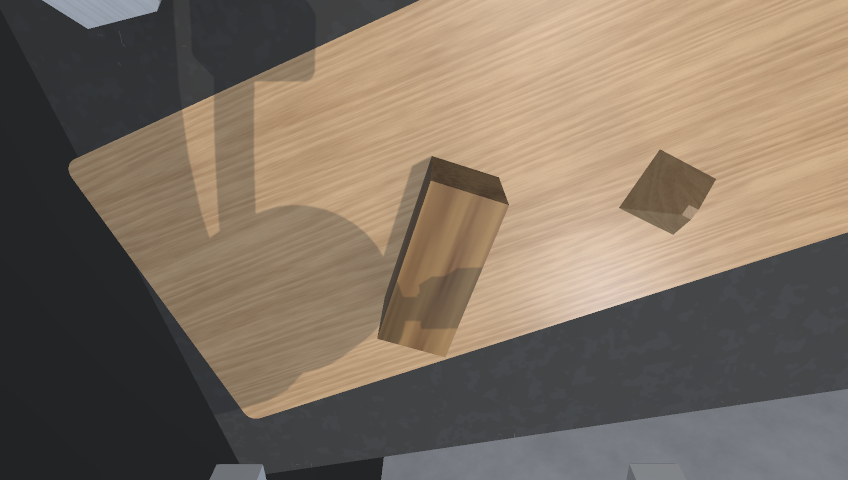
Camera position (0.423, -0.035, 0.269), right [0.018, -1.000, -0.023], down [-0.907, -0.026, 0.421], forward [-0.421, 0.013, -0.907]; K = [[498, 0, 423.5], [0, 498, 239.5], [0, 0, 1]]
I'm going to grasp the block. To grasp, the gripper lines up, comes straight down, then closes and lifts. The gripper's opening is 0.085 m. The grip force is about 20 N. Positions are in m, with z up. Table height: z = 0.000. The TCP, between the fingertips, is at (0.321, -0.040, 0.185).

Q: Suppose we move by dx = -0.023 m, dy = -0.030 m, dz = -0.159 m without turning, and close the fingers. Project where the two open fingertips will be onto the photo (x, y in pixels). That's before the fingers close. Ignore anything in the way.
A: (415, 262) and (571, 260)

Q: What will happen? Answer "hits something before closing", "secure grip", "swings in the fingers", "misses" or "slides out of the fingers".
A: hits something before closing
